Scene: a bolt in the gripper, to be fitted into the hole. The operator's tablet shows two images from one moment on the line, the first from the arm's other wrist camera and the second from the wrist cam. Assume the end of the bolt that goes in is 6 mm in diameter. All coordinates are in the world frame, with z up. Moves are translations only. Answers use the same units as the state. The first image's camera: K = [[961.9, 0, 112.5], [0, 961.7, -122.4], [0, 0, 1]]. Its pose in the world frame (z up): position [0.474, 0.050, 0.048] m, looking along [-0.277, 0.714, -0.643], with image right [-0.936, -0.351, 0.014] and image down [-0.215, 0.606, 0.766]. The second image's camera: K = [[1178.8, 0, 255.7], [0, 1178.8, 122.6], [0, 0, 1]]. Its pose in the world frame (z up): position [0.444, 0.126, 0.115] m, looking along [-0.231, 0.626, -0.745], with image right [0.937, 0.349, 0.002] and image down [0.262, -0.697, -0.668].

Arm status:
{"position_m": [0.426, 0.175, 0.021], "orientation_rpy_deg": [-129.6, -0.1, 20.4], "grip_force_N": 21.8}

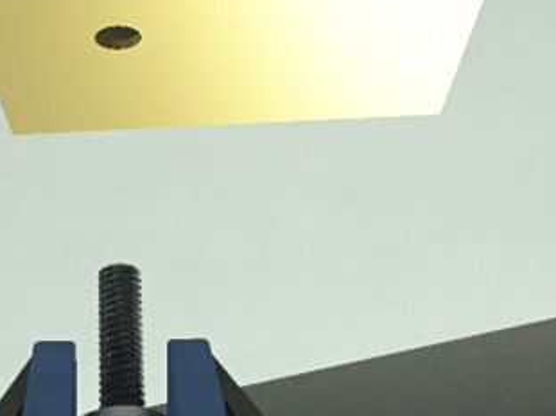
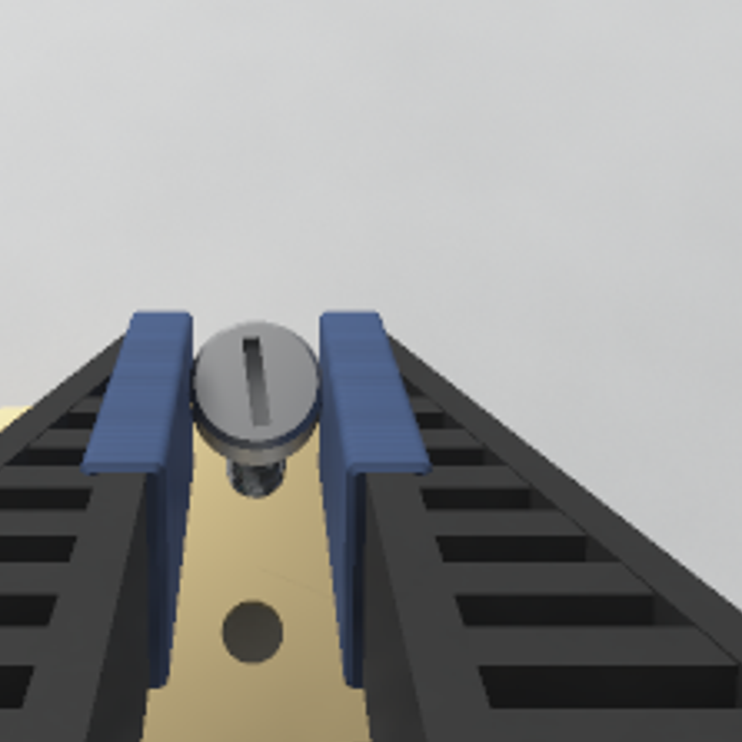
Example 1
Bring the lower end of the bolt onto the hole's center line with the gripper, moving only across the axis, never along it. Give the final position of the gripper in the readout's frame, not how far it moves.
[0.427, 0.171, 0.021]
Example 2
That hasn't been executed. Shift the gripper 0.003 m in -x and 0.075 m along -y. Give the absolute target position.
[0.423, 0.100, 0.021]
